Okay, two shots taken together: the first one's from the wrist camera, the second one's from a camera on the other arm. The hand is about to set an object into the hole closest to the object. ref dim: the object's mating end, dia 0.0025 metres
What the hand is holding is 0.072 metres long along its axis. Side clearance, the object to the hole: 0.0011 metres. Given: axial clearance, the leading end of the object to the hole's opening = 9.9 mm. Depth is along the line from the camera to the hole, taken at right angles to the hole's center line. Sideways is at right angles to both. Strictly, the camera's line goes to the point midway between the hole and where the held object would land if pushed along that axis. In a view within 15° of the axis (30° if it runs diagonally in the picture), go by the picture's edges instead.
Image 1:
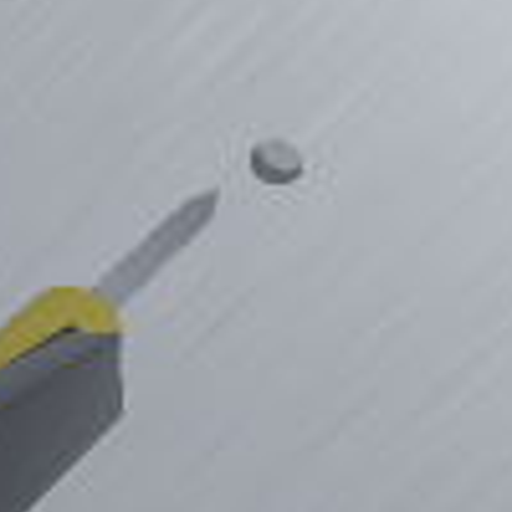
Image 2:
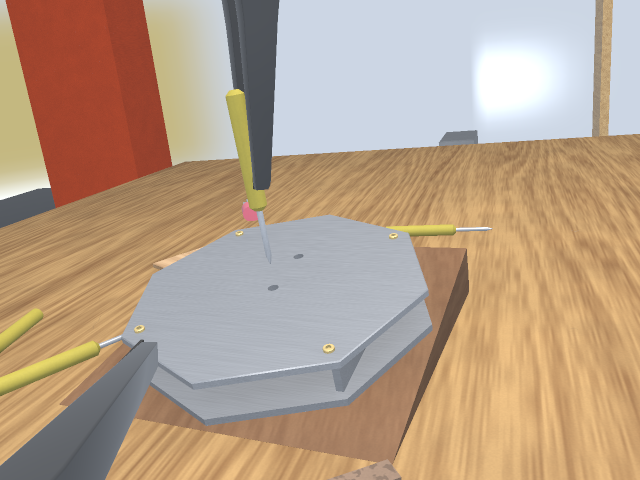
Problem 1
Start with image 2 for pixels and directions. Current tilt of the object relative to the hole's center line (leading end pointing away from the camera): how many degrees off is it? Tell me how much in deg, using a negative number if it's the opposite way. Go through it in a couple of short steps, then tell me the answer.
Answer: If it were straight, the object would be seen about 63° from end-on
It's seen about 71° from end-on
Its back end leans 71 - 63 = 8° farther from the camera, so its leading end points closer to the camera
Final answer: -8

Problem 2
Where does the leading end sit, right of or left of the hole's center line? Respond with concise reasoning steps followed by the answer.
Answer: Leading end at [270, 263], hole at [273, 287]
Gap along the axis ≈ 9.9 mm
Pushed straight in, it lands at [275, 283]
Its miss has a component of 3.2 px right
Scale that way ≈ 2.35 px/mm
Offset = 3.2 / 2.35 = 1.4 mm
Final answer: right

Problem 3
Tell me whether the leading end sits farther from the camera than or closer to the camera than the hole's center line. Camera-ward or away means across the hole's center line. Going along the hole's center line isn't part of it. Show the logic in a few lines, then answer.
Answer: Image 2: leading end at [270, 263], hole at [273, 287]
Image 1: leading end at [216, 193], hole at [276, 162]
Let g be the gap along the axis, d the offset away from image 2's camera, and s the offset to the right in image 2
s ≈ 1.3 mm
In image 2 it looks 10.0 mm out along the axis: 0.87 g + 0.49 d = 10.0
In image 1 it looks -3.1 mm across the axis (right is positive): -0.95 d - 0.3 s = -3.1
Solving: g = 9.9 mm, d = 2.9 mm
Final answer: farther
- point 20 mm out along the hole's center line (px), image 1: [217, 269]
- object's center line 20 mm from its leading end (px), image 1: [107, 297]
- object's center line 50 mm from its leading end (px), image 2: [245, 146]
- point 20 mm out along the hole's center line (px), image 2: [263, 246]
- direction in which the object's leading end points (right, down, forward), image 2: [0.17, 0.94, 0.30]
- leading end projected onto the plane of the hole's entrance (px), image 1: [246, 143]
